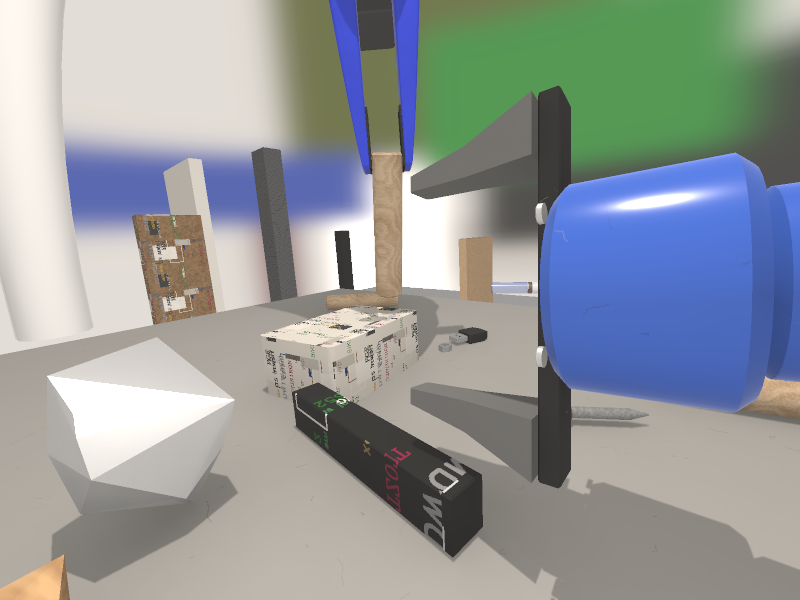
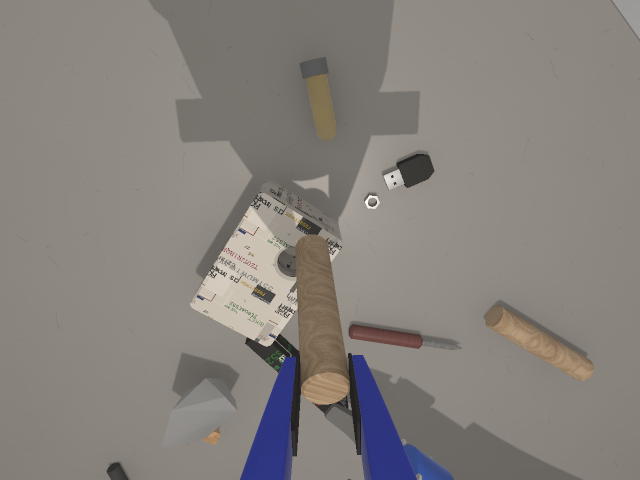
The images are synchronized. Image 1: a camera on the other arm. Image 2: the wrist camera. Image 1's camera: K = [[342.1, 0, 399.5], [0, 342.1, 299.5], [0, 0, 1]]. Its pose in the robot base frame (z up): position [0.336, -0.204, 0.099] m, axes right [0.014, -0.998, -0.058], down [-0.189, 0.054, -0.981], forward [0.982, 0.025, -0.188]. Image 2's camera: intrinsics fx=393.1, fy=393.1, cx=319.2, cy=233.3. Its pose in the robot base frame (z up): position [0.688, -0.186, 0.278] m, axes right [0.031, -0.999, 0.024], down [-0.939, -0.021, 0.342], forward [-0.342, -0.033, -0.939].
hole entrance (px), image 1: [373, 317]
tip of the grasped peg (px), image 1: [389, 293]
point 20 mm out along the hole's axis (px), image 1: [371, 290]
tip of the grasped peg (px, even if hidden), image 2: [311, 247]
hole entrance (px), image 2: [293, 263]
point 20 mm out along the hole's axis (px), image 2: [291, 277]
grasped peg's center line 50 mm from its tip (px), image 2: [317, 304]
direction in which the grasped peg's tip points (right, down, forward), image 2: [-0.07, -0.55, 0.83]
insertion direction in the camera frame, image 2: [-0.02, -0.34, 0.94]
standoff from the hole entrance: 14.2 mm
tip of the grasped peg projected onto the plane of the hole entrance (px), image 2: [311, 238]
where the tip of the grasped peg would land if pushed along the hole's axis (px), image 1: [390, 310]
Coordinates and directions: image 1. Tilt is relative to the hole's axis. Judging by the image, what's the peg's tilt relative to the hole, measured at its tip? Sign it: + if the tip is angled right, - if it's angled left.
-2°
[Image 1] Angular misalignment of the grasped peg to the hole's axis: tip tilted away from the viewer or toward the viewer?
away
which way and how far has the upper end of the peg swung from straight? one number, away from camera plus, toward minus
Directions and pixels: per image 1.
-14°
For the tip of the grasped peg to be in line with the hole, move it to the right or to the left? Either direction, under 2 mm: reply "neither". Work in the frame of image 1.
left
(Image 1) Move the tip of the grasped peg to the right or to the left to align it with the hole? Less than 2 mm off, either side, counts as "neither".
left
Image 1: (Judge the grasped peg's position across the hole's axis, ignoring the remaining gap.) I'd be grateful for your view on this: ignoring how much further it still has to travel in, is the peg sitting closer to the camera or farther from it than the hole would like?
farther
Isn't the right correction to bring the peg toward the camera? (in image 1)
Yes
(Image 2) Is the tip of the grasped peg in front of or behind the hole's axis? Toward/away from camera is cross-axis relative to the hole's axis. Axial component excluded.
in front
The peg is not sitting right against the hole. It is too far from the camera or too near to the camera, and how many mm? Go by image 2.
Too near to the camera, by 18.2 mm.
